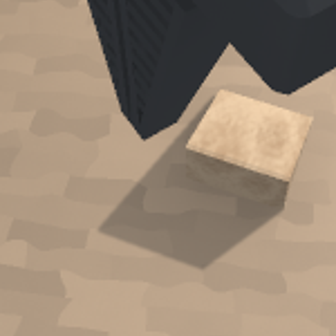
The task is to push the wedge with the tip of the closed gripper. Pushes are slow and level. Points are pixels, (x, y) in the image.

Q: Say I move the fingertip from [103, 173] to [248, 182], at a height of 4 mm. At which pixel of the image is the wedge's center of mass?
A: [247, 150]

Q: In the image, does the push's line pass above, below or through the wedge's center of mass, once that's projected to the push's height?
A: Below it

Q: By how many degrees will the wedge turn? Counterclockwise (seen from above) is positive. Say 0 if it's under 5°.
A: 37
